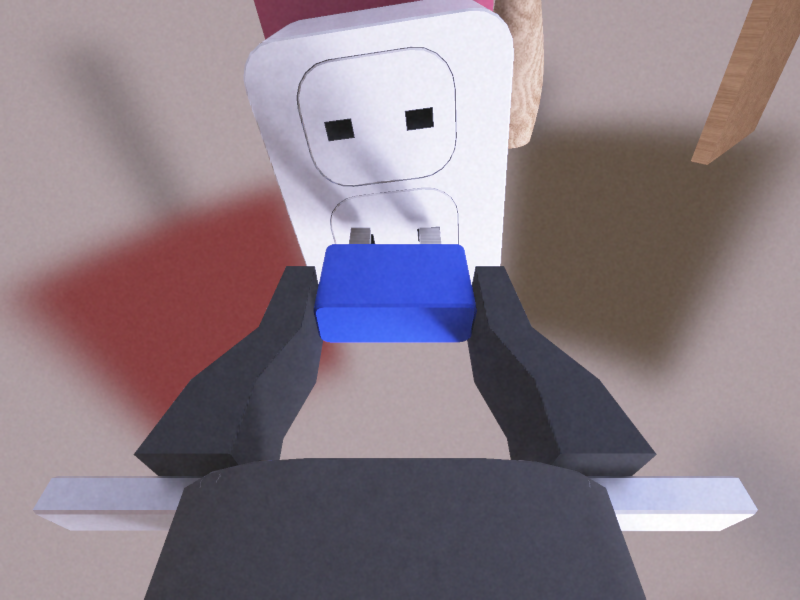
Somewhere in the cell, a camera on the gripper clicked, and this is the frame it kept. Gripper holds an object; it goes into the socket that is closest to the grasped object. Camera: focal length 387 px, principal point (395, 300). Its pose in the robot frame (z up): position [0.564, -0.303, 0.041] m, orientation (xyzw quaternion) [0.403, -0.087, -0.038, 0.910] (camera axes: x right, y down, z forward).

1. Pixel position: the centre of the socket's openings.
(396, 238)
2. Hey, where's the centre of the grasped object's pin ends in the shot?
(395, 231)
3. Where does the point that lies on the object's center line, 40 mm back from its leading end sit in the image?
(395, 325)
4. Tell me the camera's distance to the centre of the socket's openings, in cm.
13.1 cm
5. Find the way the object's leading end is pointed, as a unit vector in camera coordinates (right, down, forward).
[0.00, -0.71, 0.70]
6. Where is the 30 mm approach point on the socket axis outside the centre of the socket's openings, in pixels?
(396, 297)
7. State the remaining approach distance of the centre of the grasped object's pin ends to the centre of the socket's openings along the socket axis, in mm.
1.9 mm
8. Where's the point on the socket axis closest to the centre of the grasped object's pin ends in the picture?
(396, 241)
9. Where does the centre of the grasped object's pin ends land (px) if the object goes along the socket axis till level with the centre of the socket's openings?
(395, 228)
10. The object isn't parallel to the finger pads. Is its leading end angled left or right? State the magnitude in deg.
0°
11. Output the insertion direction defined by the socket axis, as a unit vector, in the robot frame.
[-0.14, -0.99, 0.00]
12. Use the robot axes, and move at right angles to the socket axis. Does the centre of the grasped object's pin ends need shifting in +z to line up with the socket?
yes
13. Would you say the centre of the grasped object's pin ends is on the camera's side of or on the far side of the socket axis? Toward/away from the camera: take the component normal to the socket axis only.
camera's side
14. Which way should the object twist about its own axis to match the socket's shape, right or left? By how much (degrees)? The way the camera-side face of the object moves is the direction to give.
left, 7°
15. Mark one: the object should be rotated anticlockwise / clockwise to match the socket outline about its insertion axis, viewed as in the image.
anticlockwise
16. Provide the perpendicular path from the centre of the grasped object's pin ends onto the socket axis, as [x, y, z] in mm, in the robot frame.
[-0.1, 0.0, 3.6]
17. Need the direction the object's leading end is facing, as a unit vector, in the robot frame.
[-0.13, -0.99, -0.06]
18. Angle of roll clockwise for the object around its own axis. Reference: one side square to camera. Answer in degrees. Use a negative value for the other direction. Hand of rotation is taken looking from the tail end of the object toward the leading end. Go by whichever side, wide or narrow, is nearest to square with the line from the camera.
0
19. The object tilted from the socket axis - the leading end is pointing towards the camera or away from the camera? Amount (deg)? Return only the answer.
towards, 4°
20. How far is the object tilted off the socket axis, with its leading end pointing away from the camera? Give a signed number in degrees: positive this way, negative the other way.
-4
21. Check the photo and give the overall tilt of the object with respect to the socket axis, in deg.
4°
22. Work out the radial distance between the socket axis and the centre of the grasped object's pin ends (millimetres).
3.6 mm
